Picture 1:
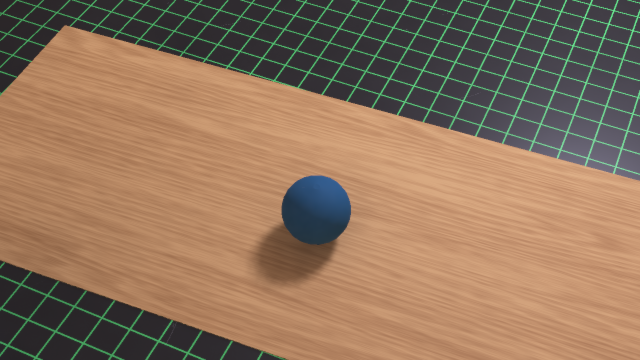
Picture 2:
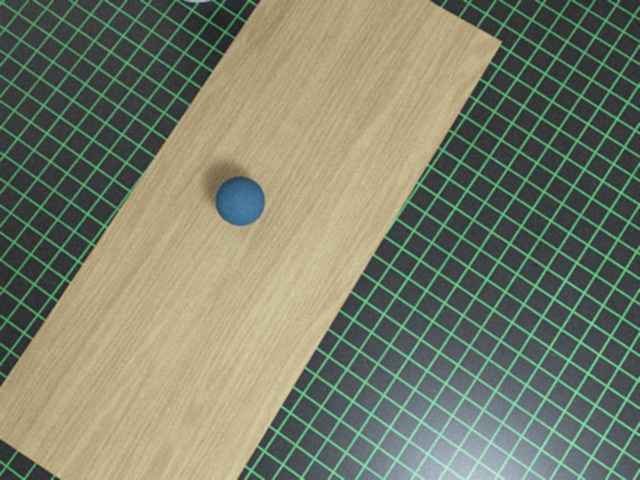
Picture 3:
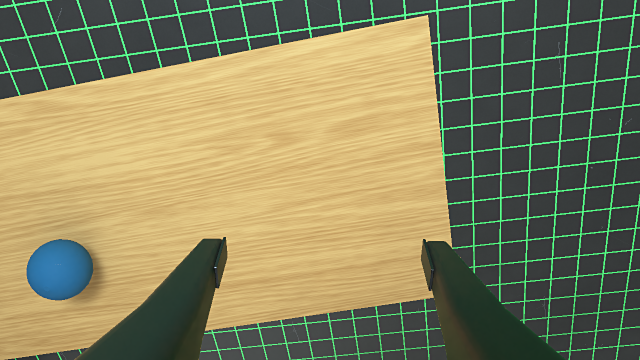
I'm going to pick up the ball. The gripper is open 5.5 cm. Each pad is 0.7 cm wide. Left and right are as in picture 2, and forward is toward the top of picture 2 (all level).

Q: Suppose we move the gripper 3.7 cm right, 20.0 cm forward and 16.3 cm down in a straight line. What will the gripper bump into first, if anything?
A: Nothing
